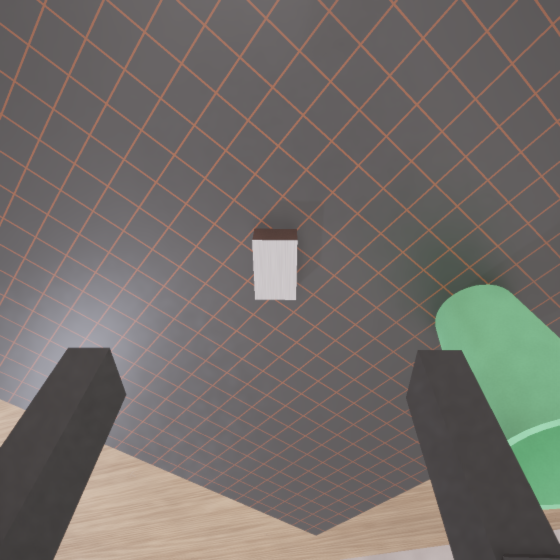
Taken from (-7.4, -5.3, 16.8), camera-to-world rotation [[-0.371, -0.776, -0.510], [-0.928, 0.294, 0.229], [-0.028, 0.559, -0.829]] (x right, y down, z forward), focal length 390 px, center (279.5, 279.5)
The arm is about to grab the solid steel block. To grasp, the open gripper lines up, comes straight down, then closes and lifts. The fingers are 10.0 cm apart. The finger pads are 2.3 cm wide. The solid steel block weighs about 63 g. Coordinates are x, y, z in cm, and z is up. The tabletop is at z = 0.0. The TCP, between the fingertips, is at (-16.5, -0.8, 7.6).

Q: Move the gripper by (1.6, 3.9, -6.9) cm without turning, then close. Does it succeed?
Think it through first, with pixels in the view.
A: Open fingertips: (85, 263) and (287, 263)
Their height above the table: 0.7 cm
Way in: a finger hits the solid steel block at (297, 248).
Answer: No.
